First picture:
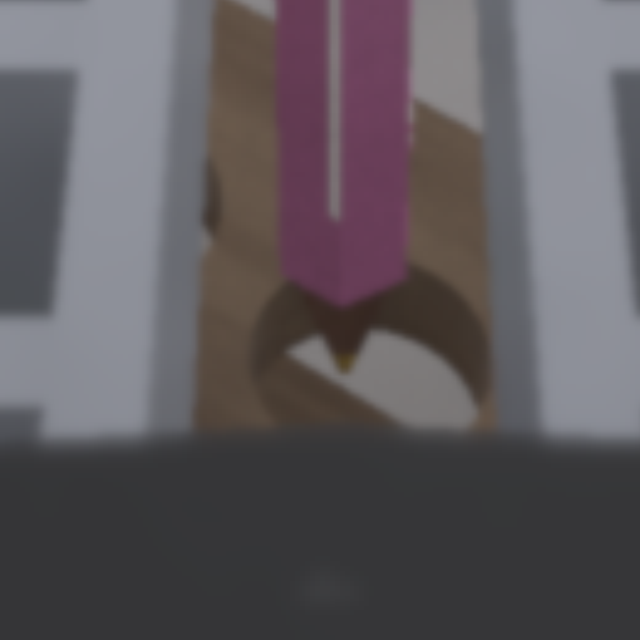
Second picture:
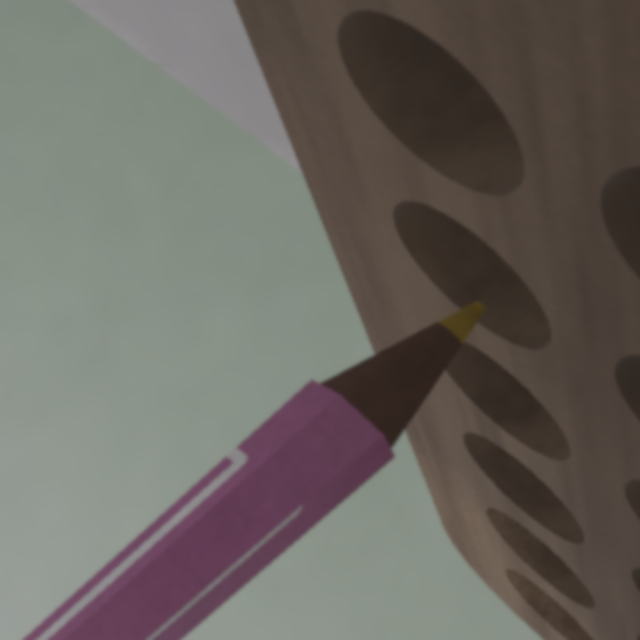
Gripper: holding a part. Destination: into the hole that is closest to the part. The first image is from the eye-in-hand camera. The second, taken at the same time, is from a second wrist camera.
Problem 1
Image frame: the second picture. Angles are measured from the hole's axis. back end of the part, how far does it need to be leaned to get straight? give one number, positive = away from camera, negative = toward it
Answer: -1.5°
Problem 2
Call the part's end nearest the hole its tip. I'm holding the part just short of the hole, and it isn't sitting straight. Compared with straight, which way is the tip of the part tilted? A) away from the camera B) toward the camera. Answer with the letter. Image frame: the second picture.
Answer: B
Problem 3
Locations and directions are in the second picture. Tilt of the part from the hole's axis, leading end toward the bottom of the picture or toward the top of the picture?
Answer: Up
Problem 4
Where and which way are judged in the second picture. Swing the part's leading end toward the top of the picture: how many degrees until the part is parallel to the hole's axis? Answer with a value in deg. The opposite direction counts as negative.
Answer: -2.6
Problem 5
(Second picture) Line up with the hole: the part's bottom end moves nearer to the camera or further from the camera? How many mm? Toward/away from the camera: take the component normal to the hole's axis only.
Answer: 1 mm further
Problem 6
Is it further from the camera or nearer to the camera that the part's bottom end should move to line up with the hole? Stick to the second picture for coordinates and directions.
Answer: Further
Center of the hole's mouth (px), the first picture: (370, 357)
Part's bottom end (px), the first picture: (344, 368)
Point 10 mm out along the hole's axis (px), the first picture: (379, 254)
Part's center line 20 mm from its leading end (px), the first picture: (344, 154)
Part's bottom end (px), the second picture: (481, 305)
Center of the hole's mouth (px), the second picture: (469, 275)
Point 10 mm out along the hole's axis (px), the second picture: (357, 367)
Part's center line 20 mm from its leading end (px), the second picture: (269, 490)
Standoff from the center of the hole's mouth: 1 mm
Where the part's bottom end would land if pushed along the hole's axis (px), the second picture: (493, 295)
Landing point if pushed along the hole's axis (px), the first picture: (343, 379)
